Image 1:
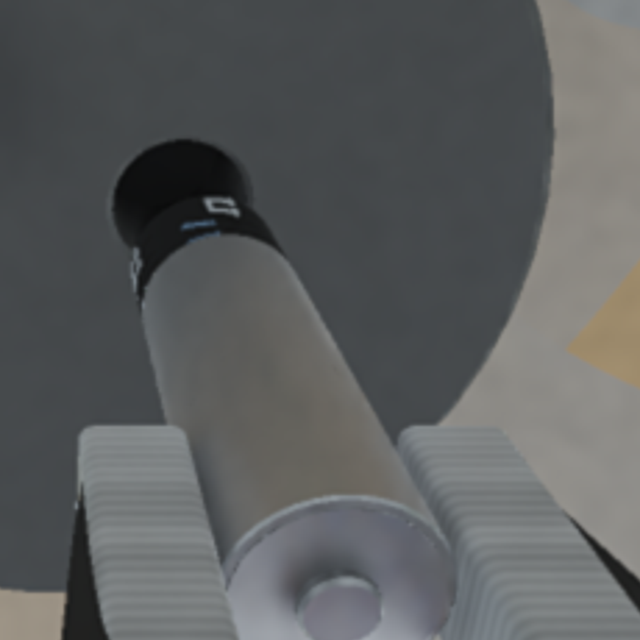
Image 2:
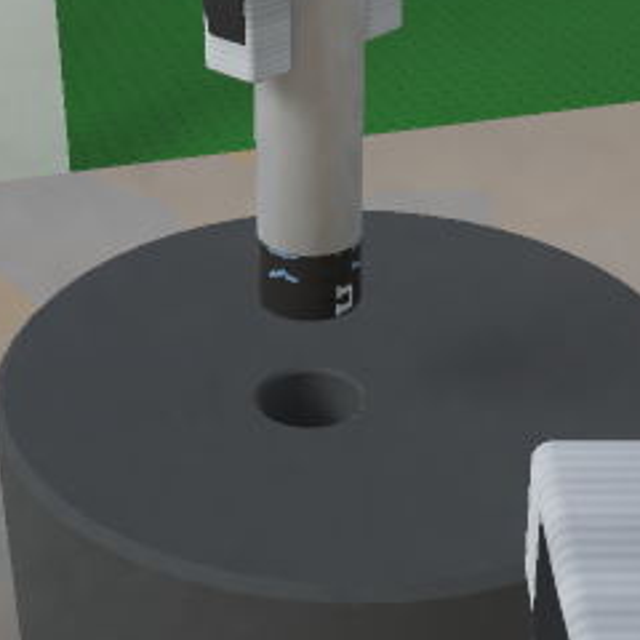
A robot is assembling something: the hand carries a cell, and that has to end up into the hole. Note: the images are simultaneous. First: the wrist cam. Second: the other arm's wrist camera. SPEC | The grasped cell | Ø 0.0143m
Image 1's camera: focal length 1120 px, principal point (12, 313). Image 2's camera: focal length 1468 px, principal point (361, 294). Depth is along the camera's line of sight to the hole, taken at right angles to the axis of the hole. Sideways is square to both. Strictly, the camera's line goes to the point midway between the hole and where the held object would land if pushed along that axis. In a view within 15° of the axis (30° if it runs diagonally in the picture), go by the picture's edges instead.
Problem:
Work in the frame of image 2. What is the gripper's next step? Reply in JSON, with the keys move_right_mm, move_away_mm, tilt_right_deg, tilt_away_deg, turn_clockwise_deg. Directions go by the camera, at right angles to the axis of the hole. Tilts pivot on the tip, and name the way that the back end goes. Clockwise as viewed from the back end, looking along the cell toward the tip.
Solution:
{"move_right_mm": 0.0, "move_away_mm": 0.2, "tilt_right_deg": 0, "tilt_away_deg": 0, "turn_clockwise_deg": 0}
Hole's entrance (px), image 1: (180, 206)
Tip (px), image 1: (203, 263)
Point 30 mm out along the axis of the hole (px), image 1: (224, 325)
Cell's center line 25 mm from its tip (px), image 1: (252, 388)
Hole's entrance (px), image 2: (309, 396)
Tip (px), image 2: (309, 297)
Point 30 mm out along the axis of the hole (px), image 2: (309, 211)
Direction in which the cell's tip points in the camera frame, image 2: [-0.01, 0.87, 0.49]
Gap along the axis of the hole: 16.6 mm
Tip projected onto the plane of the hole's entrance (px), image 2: (309, 397)
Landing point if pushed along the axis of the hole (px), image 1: (181, 205)
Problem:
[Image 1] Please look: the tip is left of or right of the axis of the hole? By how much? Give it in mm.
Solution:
0.2 mm right
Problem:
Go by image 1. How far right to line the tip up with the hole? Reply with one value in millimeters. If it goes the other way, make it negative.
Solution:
-0.2
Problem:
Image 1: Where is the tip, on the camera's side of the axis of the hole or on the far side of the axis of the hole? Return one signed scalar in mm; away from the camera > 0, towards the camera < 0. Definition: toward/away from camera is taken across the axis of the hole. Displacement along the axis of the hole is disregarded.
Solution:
-0.1
